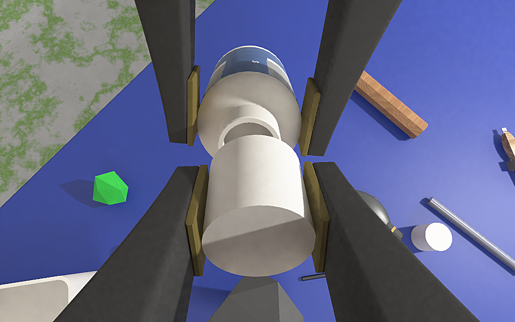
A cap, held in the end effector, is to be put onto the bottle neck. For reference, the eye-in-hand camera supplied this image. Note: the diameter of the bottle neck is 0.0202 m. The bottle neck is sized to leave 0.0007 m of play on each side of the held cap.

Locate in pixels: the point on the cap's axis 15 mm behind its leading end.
x=257, y=211
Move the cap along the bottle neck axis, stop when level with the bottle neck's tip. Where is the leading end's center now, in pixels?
x=254, y=148
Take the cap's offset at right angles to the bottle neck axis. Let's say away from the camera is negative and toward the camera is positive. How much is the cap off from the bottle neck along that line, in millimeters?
-0.7 mm
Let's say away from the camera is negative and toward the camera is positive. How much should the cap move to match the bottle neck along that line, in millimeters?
+0.7 mm
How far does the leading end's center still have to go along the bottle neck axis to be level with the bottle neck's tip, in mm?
13.6 mm
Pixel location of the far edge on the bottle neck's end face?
x=249, y=173
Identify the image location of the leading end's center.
x=255, y=171
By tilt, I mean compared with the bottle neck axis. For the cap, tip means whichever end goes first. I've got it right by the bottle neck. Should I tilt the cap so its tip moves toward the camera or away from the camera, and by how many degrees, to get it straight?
Tip away from the camera, 9°
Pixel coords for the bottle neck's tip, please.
x=249, y=147
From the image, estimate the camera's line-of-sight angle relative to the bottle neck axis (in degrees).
27
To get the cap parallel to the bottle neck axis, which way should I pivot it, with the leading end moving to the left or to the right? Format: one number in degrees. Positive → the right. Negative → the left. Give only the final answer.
1
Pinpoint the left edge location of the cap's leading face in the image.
x=210, y=172
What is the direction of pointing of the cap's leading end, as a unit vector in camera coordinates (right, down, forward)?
[-0.03, -0.63, 0.78]
